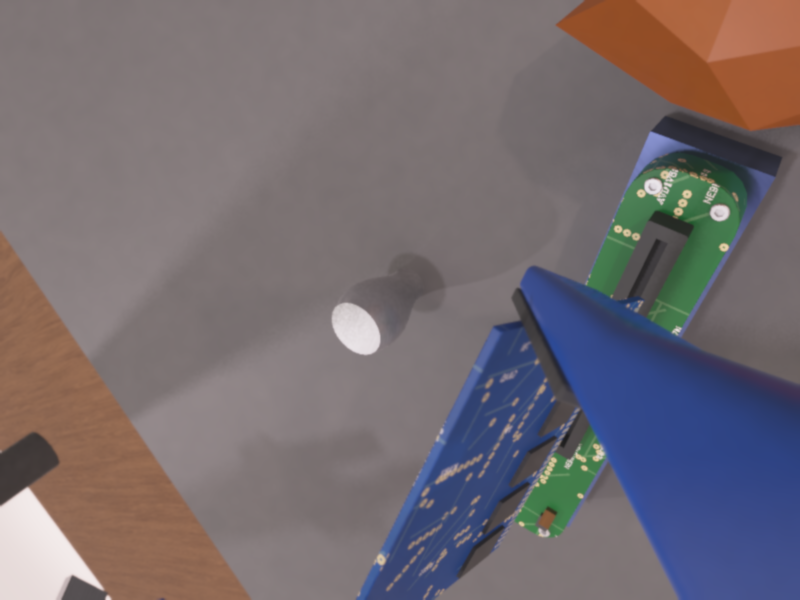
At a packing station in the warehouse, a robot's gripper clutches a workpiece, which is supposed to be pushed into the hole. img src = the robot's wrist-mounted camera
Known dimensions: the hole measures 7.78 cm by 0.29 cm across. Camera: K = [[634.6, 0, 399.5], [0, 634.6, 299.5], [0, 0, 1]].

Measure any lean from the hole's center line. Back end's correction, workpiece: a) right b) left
a
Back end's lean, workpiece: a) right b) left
b
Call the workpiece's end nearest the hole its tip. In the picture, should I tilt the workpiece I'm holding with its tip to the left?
Yes
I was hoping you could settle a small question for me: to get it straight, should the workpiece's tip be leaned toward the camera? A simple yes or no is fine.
Yes
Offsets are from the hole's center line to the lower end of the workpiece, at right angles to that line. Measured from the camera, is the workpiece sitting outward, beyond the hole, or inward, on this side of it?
Outward
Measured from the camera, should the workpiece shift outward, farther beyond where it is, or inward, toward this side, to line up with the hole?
Inward
